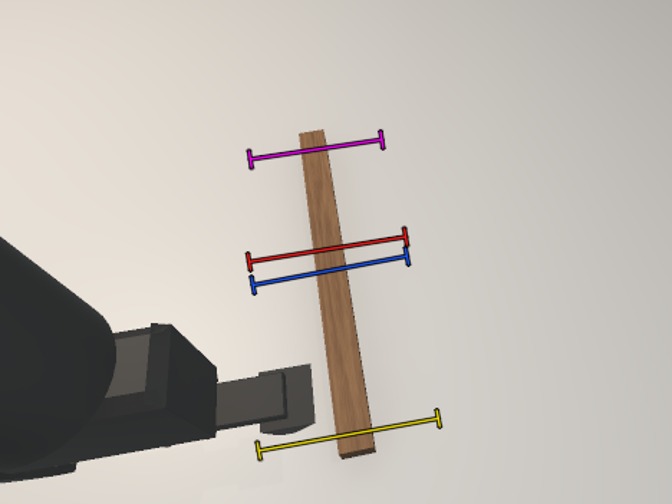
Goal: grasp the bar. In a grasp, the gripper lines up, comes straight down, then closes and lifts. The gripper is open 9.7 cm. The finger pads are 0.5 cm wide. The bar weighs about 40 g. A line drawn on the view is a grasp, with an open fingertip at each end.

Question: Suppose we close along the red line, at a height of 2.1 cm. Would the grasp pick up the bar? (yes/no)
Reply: no
